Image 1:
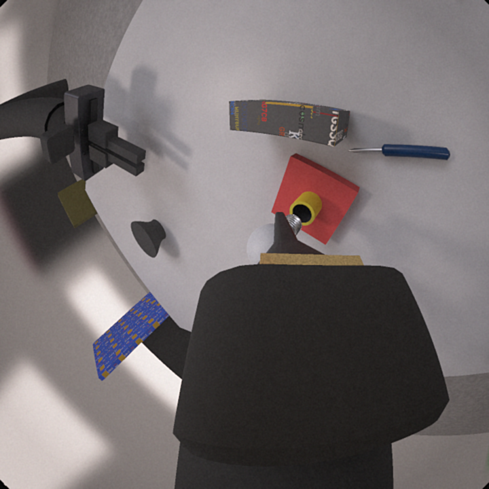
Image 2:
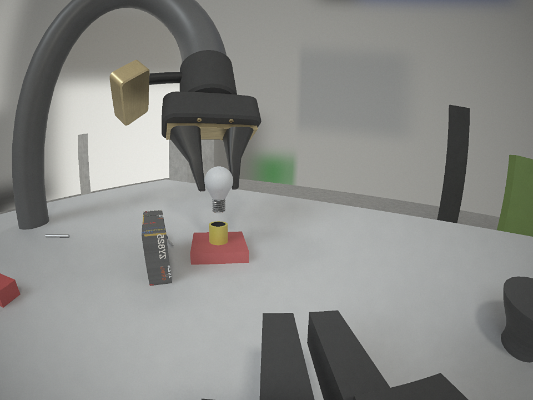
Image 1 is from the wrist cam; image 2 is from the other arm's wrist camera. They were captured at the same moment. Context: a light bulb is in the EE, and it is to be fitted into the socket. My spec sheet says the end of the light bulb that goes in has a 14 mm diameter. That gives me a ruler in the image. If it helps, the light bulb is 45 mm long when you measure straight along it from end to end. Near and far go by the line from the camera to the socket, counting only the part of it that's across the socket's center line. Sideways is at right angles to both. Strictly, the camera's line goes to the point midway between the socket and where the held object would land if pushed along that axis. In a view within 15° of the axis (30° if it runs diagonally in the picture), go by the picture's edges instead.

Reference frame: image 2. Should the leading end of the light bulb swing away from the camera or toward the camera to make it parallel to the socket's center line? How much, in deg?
0.0°

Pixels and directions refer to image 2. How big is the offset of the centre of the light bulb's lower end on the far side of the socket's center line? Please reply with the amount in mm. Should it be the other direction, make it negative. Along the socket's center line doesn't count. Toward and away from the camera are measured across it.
-0.9

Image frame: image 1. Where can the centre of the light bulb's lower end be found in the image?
(293, 222)

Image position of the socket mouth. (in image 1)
(301, 213)

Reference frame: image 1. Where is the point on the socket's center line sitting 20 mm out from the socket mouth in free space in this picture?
(291, 226)

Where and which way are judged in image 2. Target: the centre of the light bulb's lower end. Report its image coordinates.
(218, 211)

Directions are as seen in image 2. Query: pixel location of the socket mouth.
(218, 224)

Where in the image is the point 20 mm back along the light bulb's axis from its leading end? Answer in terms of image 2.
(218, 192)

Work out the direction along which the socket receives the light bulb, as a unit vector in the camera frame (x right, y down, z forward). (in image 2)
[-0.04, 0.97, 0.24]

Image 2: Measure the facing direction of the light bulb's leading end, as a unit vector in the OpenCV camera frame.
[-0.04, 0.97, 0.24]

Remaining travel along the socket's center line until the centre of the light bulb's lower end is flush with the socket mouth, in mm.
13.9 mm

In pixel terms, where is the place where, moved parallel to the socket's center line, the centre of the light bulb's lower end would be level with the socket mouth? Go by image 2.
(219, 224)

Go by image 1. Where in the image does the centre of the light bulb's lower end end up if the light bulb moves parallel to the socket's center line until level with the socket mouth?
(300, 213)
